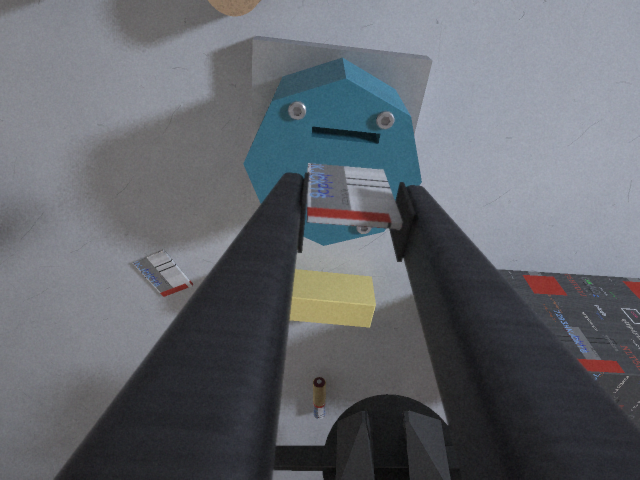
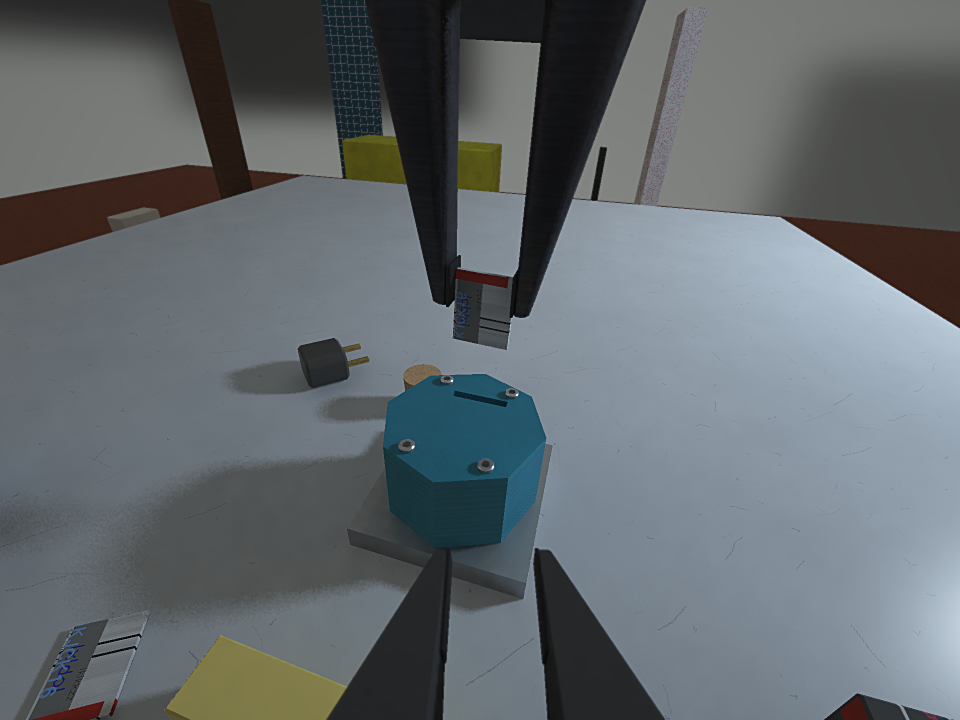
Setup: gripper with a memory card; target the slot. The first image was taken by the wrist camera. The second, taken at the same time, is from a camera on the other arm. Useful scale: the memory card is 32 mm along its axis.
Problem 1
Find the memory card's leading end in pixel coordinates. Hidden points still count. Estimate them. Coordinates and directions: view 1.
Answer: (345, 169)

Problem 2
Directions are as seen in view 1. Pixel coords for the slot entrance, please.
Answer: (345, 135)

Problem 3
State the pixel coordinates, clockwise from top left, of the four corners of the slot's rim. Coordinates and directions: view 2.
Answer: (454, 390), (507, 401), (505, 407), (451, 395)

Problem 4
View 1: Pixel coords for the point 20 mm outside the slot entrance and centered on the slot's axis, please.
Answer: (348, 155)

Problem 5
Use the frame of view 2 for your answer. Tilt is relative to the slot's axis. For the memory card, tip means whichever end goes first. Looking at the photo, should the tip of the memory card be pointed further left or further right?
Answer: It should be pointed further right.

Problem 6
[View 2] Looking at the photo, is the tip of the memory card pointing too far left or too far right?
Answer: It's pointing too far left.

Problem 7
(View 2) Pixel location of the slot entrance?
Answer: (479, 398)

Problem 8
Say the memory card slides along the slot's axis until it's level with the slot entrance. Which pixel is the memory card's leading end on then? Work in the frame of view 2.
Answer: (477, 398)

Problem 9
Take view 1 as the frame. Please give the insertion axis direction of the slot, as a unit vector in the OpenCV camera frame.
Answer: [0.02, -0.57, 0.82]

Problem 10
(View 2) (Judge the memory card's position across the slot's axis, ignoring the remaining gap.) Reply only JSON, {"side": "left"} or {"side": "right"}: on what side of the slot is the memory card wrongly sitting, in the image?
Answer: {"side": "left"}

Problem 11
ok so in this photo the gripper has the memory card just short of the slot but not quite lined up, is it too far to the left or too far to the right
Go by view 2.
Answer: too far to the left

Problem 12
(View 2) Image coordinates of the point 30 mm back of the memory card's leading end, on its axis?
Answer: (486, 277)

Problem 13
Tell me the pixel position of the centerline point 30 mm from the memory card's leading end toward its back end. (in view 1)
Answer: (354, 218)

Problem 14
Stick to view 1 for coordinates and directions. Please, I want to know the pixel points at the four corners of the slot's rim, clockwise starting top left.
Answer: (312, 126), (380, 133), (378, 144), (311, 136)

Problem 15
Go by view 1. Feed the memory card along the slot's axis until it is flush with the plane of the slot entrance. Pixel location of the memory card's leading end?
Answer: (342, 136)

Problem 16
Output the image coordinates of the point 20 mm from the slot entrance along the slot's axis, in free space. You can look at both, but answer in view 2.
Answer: (481, 363)

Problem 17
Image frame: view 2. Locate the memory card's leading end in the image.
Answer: (479, 343)

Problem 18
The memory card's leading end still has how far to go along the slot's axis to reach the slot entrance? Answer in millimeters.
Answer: 30 mm

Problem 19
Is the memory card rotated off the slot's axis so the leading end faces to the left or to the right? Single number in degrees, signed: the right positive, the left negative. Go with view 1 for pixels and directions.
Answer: -2.0

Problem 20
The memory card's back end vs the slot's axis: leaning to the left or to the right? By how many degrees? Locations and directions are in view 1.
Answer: right, 2.0°
